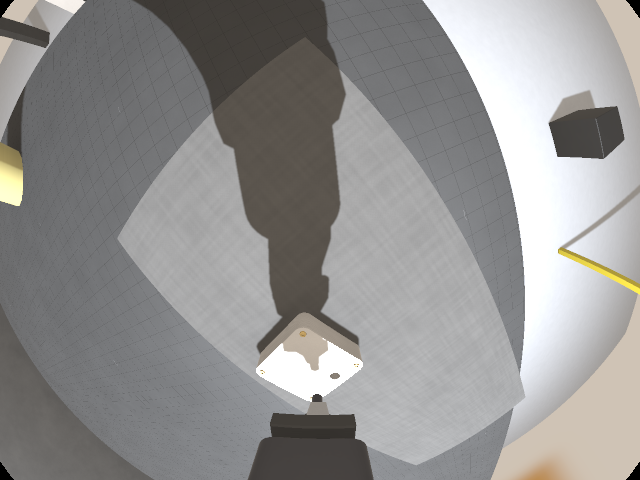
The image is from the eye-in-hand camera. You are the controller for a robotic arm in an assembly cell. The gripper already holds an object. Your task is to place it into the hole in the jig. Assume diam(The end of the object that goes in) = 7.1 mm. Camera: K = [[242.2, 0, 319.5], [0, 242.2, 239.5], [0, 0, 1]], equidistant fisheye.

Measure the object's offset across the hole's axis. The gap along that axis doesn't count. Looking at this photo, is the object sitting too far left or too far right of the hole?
It's sitting too far left.
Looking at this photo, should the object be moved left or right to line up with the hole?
It should be moved right.
